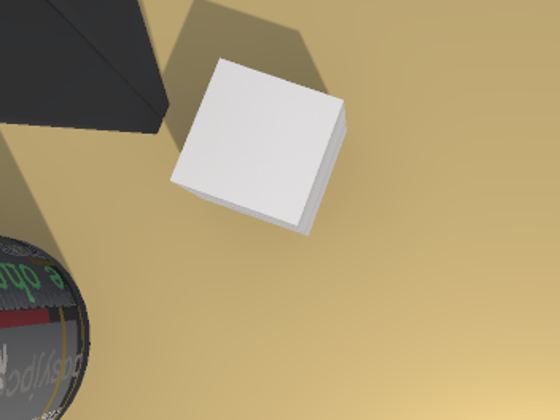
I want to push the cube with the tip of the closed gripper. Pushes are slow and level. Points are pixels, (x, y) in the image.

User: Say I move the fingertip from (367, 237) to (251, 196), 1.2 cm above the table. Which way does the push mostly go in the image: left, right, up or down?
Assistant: left

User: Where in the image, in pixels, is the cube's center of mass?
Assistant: (267, 153)

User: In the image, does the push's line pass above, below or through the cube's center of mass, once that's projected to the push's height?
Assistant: Below it

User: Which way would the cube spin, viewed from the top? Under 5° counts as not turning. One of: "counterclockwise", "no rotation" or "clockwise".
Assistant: clockwise
